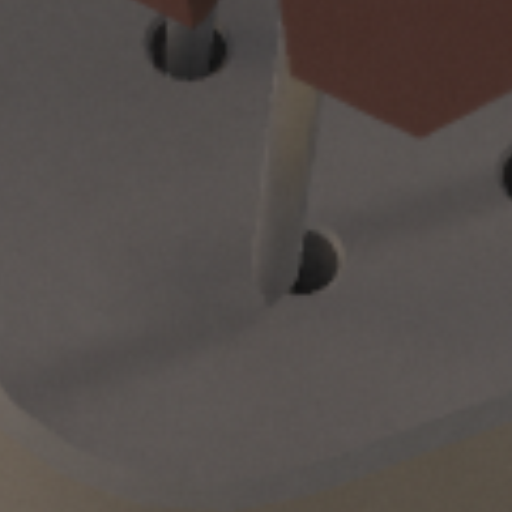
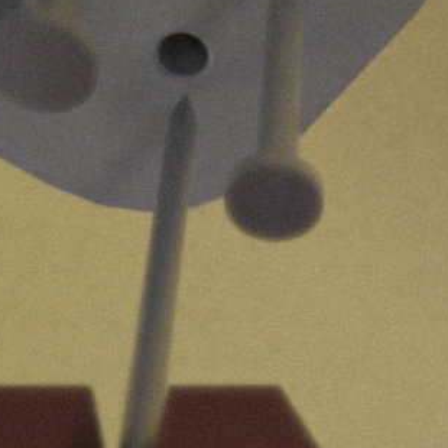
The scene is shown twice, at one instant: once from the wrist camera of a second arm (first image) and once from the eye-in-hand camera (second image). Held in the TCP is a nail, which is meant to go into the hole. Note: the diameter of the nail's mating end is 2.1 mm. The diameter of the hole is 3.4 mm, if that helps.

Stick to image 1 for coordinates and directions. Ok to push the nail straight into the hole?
Not yet. Shift the nail 1.0 mm right and 2.8 mm away from the camera. Then slide it straight in.
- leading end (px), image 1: (270, 304)
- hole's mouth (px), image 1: (300, 257)
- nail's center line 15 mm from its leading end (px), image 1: (292, 131)
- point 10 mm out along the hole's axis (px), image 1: (320, 137)
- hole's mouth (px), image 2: (183, 57)
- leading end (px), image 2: (186, 95)
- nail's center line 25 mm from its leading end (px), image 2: (148, 373)
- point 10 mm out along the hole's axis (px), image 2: (168, 148)
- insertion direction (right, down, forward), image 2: [0.00, -0.72, 0.69]
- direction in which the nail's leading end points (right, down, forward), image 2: [0.00, -0.74, 0.67]
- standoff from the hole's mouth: 0.2 mm
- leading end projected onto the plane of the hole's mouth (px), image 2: (186, 93)
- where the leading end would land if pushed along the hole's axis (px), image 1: (270, 306)
